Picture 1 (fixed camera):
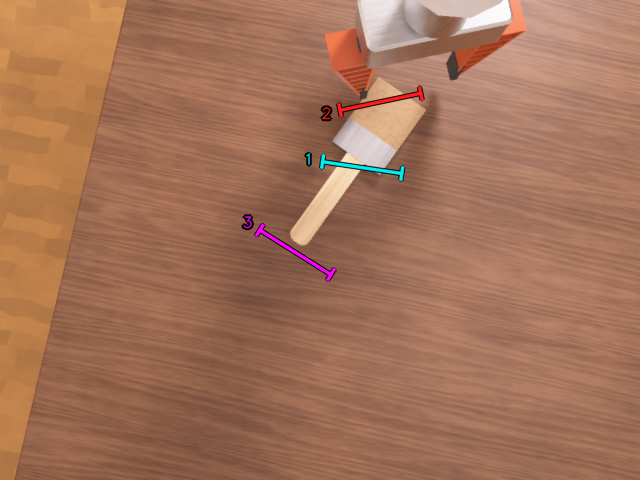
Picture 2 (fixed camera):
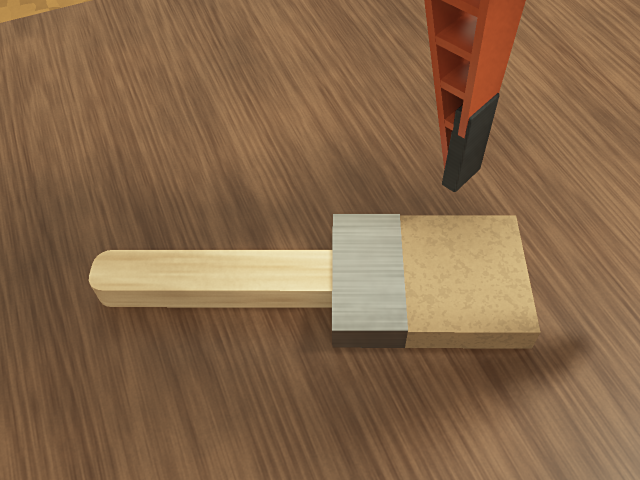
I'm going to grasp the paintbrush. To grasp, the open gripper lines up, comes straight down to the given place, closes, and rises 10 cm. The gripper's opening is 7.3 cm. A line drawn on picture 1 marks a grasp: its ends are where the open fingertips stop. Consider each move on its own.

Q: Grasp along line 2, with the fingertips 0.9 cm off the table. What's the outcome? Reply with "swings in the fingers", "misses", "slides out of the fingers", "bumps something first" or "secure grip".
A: slides out of the fingers

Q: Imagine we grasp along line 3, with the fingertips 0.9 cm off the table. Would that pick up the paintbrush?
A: No.
